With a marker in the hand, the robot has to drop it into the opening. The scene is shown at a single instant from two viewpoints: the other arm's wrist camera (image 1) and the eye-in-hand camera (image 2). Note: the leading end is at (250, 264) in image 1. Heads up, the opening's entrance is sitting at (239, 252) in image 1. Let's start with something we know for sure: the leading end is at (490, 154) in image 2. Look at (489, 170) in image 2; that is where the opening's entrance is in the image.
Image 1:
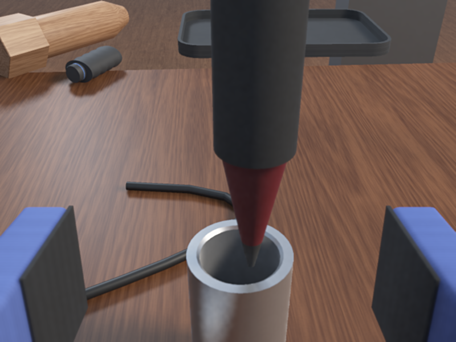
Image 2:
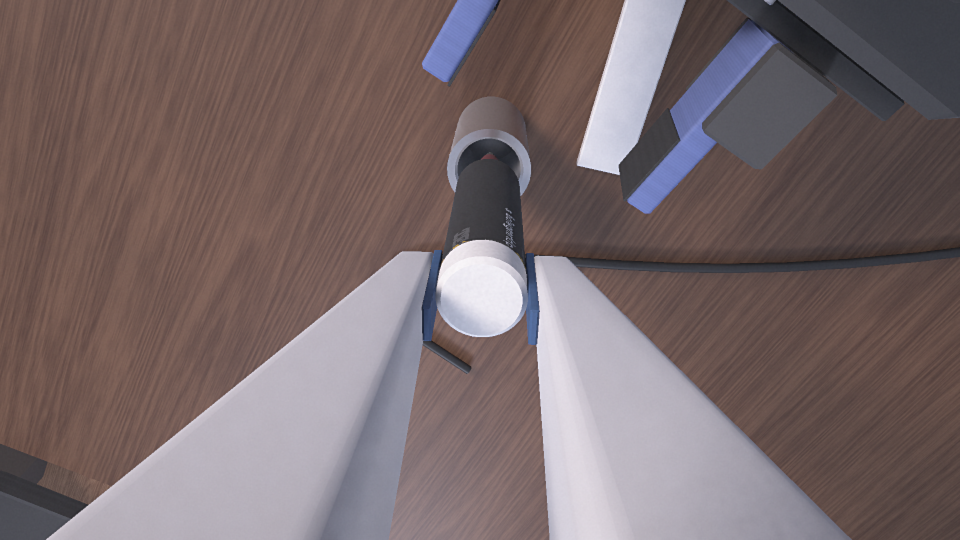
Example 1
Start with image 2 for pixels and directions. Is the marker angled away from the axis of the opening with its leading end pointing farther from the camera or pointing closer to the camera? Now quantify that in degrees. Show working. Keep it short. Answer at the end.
If it were straight, the marker would be seen about 16° from end-on
It's seen about 16° from end-on
Its back end leans 16 - 16 = 0°
So: 0°

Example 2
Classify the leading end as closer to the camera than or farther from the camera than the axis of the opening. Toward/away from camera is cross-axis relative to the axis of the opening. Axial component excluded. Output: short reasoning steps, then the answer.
Image 2: leading end at (490, 154), opening at (489, 170)
Image 1: leading end at (250, 264), opening at (239, 252)
Let g be the gap along the axis, d the offset away from image 2's camera, and s the offset to the right in image 2
s ≈ 0.1 mm
In image 2 it looks -4.7 mm out along the axis: 0.3 g + 0.95 d = -4.7
In image 1 it looks -2.7 mm out along the axis: 0.74 g + 0.58 d - 0.35 s = -2.7
Solving: g = 0.4 mm, d = -5.1 mm
So: Closer
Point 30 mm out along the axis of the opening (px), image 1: (241, 143)
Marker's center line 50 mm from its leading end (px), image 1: (257, 54)
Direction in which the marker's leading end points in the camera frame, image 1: [0.00, 0.85, 0.53]
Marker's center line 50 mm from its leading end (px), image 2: (486, 216)
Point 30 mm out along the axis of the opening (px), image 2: (486, 205)
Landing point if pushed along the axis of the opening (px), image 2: (490, 154)
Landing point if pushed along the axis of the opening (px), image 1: (250, 265)
